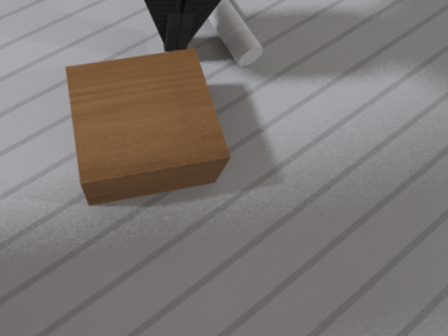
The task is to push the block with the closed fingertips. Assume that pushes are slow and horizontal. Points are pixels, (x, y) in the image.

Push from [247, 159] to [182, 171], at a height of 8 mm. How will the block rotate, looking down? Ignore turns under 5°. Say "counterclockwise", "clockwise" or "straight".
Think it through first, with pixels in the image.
In the image, it goes mostly left.
The center of mass is at [142, 126]. Projected to the push's height, it's at [142, 134].
The push's line passes below the center of mass.
Pushing left, below the center of mass, turns it clockwise.
Answer: clockwise
